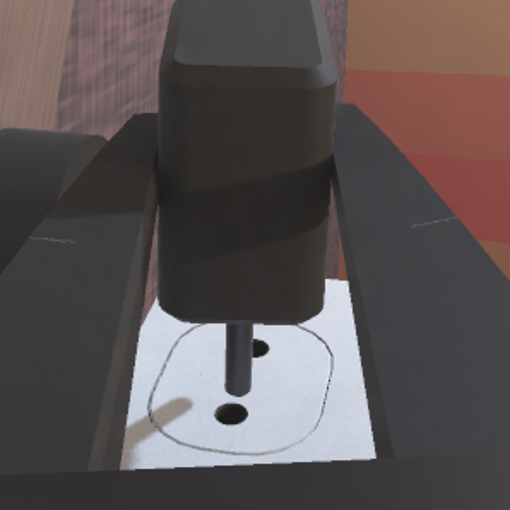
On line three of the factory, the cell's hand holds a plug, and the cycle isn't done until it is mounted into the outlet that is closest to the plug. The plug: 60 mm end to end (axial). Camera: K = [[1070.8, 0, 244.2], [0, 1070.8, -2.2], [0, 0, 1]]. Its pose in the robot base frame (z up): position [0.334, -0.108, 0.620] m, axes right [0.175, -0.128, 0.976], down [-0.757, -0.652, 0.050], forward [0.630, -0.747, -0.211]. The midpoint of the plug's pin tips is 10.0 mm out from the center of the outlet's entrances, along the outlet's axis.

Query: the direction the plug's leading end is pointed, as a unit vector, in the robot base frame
[-0.53, -0.85, -0.04]

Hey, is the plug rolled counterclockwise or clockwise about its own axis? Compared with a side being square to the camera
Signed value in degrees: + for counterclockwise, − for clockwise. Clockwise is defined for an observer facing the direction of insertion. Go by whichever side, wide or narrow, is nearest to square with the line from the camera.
+0.7

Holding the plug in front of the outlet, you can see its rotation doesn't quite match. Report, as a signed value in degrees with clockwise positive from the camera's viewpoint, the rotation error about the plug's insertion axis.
-12.5 degrees

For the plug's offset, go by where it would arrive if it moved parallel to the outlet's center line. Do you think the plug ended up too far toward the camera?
Yes

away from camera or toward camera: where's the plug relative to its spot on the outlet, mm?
toward camera, 6.4 mm

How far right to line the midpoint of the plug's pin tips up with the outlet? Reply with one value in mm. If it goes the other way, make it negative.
+0.8

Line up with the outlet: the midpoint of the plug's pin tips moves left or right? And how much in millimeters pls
0.8 mm right

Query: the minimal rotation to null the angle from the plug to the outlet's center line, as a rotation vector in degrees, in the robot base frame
[-2, 1, 0]

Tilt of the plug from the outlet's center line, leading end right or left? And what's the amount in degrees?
2.4° left

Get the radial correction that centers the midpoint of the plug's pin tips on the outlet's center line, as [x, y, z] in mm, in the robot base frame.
[5.4, -3.4, -0.7]
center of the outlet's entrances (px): (243, 379)
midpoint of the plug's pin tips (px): (238, 354)
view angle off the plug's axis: 53.8°
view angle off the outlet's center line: 53.2°
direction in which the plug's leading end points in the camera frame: [-0.03, 0.95, 0.31]
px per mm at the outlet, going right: 5.5
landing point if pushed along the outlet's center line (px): (239, 402)
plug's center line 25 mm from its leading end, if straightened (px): (235, 225)
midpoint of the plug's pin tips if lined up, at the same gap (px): (242, 332)
